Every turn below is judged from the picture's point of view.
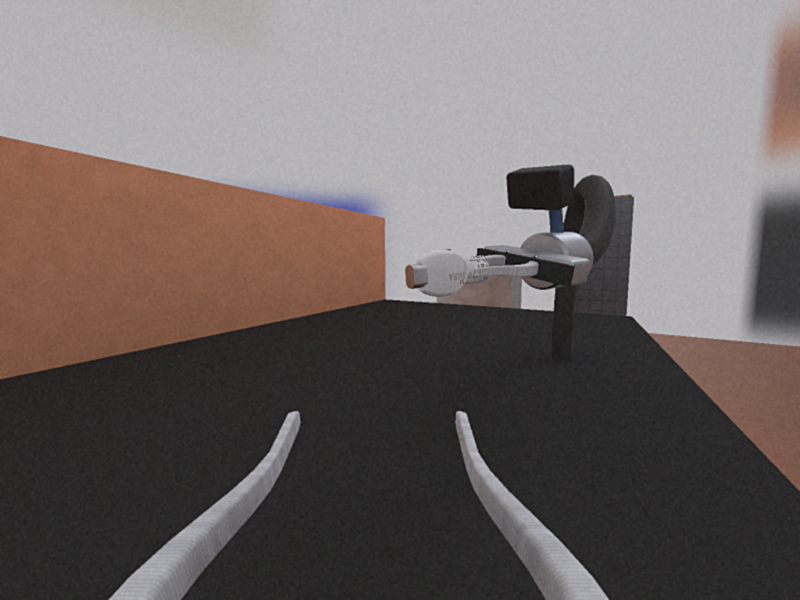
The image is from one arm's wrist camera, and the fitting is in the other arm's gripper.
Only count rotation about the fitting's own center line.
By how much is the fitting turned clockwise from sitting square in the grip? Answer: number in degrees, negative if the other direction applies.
-11
